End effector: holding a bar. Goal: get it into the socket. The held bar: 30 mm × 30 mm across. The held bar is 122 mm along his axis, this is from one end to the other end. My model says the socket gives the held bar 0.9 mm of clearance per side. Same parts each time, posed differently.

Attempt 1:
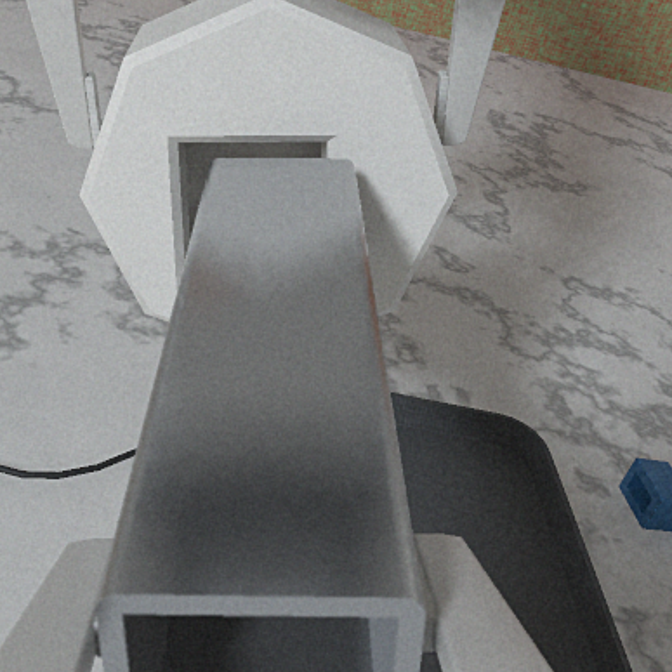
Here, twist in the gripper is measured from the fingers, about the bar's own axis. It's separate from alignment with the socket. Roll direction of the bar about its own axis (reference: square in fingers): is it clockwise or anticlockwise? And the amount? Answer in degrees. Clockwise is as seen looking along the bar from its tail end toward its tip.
0°

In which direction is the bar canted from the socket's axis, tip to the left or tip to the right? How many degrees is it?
right, 2°

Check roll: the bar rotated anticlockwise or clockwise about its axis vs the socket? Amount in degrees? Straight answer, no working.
0°

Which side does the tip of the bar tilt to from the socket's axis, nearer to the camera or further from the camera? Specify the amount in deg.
0°
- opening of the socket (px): (253, 215)
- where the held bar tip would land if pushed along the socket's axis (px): (281, 214)
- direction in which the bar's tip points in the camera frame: [0.02, -0.49, 0.87]
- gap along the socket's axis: 7.0 mm

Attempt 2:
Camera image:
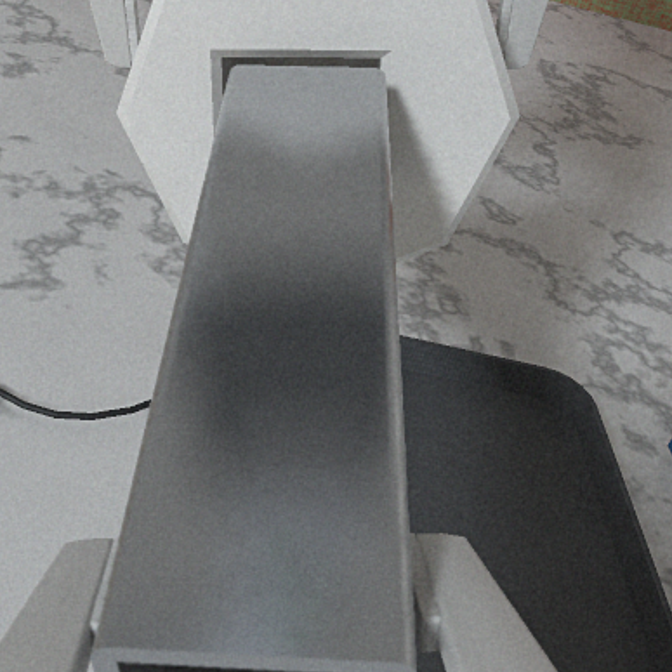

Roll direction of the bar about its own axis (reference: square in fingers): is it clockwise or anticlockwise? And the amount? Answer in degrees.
anticlockwise, 1°

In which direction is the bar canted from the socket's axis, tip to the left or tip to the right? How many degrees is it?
right, 2°

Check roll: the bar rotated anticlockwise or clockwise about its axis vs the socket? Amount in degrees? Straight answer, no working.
0°

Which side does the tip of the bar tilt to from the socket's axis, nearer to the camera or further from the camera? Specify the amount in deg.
nearer, 9°
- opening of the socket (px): (300, 138)
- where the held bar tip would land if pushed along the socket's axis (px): (306, 128)
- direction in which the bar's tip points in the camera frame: [0.06, -0.66, 0.75]
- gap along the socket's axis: 5.4 mm

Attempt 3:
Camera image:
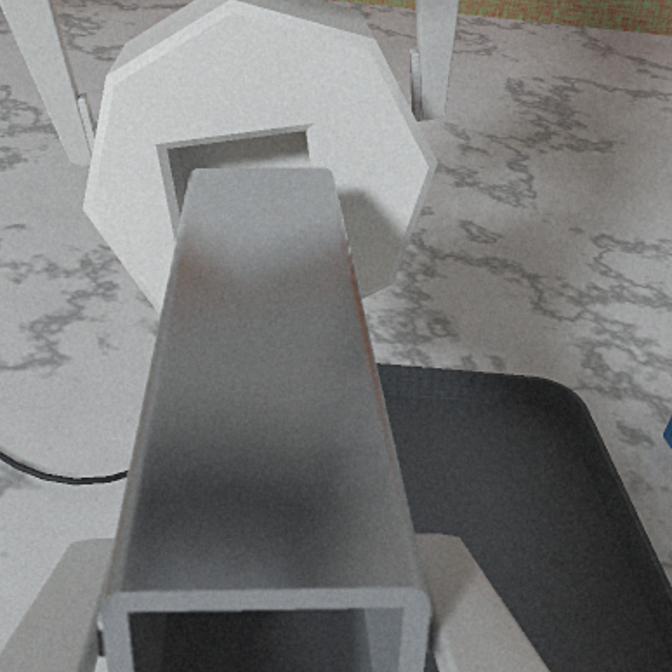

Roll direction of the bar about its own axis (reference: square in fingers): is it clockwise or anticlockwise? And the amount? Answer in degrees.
0°

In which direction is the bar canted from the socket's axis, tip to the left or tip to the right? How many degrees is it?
0°

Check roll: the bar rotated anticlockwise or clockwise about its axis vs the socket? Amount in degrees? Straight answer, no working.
clockwise, 7°

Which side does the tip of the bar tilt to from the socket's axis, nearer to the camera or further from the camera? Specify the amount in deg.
further, 1°
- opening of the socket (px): (246, 208)
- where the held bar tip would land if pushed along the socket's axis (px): (261, 204)
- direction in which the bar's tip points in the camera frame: [-0.02, -0.48, 0.88]
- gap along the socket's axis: 18.7 mm

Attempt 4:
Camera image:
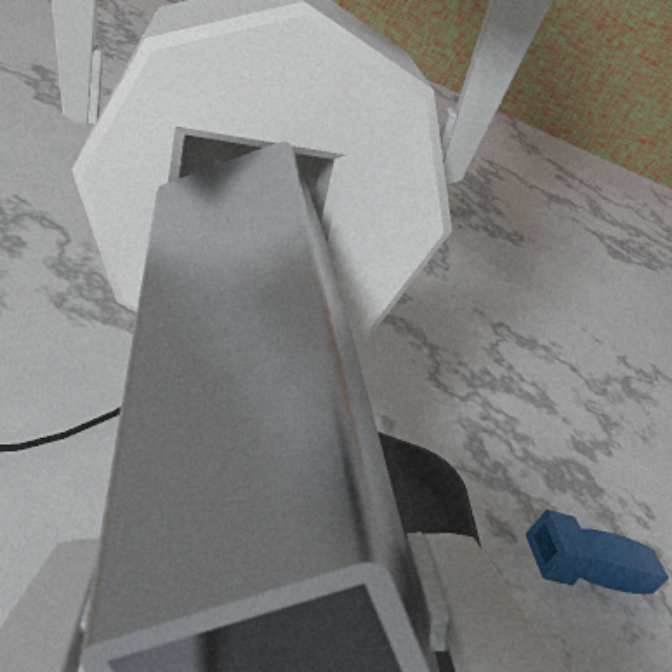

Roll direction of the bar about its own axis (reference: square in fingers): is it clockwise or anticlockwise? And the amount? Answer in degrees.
anticlockwise, 19°

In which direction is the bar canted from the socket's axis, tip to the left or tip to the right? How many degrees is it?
left, 1°

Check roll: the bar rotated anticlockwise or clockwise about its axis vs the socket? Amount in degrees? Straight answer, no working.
anticlockwise, 30°

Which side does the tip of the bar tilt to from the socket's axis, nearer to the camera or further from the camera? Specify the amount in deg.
0°
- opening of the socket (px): (247, 221)
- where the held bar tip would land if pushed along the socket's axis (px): (246, 223)
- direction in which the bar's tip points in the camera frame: [-0.06, -0.49, 0.87]
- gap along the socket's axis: 2.4 mm

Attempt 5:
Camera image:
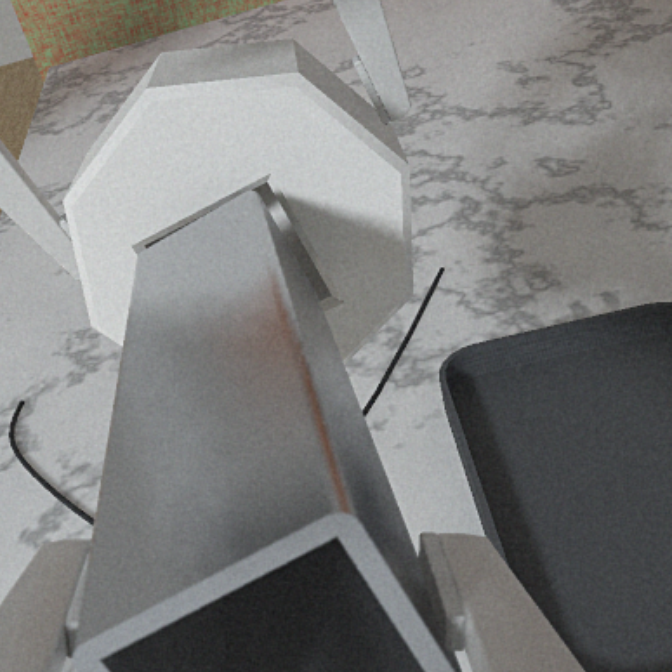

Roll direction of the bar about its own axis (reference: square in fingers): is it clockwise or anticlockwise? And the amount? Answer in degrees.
anticlockwise, 29°

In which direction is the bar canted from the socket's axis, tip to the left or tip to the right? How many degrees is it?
left, 4°

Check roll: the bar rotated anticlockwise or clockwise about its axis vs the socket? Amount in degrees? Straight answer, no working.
anticlockwise, 1°

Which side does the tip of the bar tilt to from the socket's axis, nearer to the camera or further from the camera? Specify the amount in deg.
further, 7°
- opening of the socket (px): (239, 274)
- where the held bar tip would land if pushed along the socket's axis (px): (230, 261)
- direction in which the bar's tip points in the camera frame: [-0.09, -0.38, 0.92]
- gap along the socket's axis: 9.6 mm

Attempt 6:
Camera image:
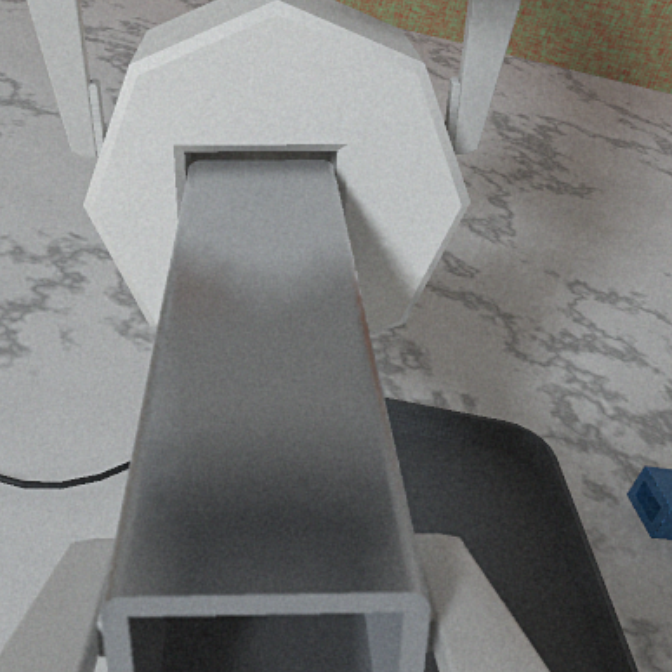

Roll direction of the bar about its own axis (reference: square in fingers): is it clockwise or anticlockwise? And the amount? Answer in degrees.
0°

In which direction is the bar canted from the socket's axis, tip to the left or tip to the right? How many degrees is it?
0°

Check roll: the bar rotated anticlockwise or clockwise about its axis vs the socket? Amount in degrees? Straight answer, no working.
0°

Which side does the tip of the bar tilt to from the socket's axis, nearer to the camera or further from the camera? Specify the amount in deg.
0°
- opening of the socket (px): (261, 226)
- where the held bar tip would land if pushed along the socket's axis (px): (261, 226)
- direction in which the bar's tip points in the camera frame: [-0.02, -0.49, 0.87]
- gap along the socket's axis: 1.3 mm

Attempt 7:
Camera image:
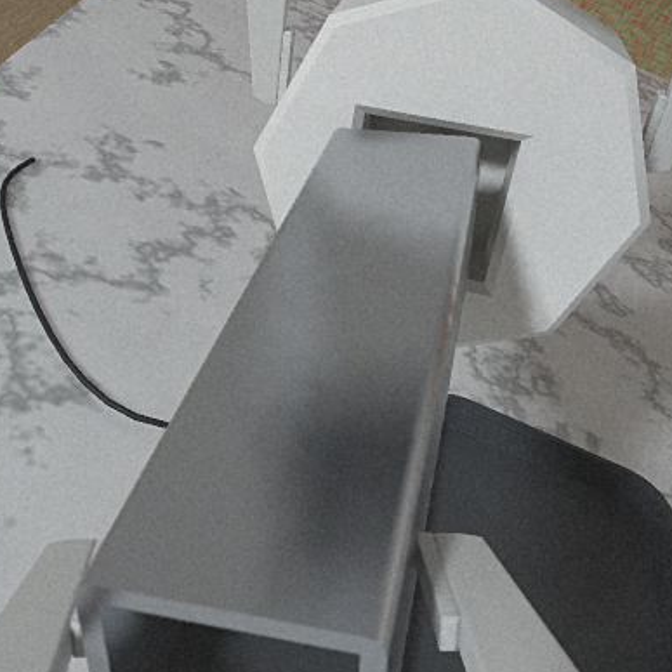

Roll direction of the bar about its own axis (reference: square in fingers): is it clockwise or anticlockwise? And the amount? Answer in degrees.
anticlockwise, 1°

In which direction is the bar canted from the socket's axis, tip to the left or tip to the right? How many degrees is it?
right, 2°

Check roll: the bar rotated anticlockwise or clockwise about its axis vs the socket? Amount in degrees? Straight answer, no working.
anticlockwise, 7°

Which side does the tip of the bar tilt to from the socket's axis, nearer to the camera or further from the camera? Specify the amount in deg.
nearer, 5°
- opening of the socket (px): (425, 203)
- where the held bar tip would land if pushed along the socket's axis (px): (403, 198)
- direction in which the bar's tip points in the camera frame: [0.24, -0.54, 0.81]
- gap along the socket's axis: 2.4 mm

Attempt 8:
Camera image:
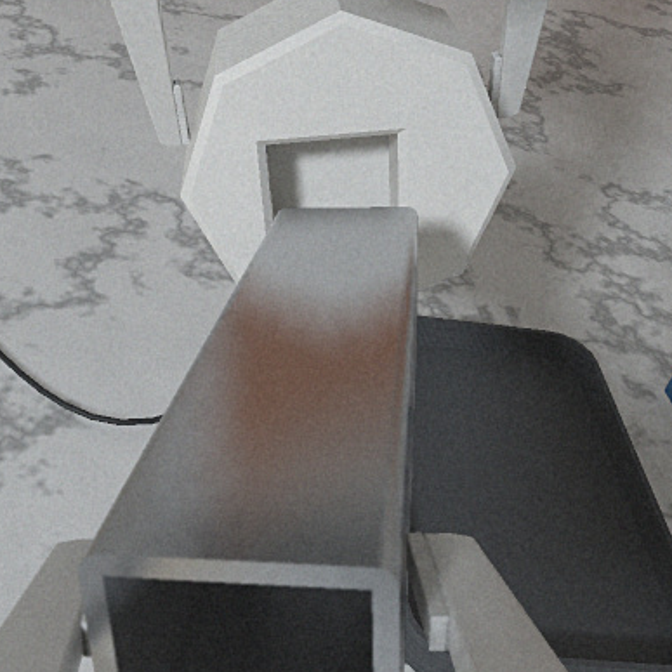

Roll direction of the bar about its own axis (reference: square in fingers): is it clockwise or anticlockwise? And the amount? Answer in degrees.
anticlockwise, 3°

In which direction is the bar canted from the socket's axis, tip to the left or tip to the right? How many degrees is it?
right, 8°

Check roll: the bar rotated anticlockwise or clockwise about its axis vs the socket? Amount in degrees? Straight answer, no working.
clockwise, 1°

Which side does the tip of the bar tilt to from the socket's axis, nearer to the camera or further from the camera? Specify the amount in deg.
further, 14°
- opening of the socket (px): (335, 202)
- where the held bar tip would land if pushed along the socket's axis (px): (335, 202)
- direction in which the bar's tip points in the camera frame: [0.15, -0.39, 0.91]
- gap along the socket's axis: 34.3 mm
